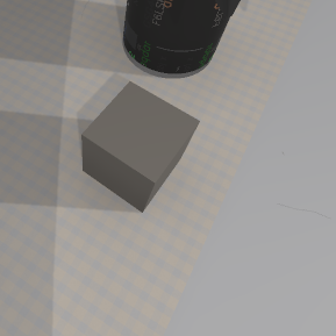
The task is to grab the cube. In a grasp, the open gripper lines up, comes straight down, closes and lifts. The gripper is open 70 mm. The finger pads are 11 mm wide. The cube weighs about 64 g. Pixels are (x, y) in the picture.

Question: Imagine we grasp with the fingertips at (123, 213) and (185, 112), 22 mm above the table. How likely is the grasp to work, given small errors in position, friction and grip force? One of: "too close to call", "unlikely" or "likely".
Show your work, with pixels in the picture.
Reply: Way in: clear.
The fingers overlap it by 20 mm from their tips.
Width at the pads: 41 mm
Once gripped, the pads press on it head-on.
Weight: about 64 g
Center of mass: (136, 148), 12 mm horizontally from the middle of where it's gripped
The pads can hold that.
Answer: likely
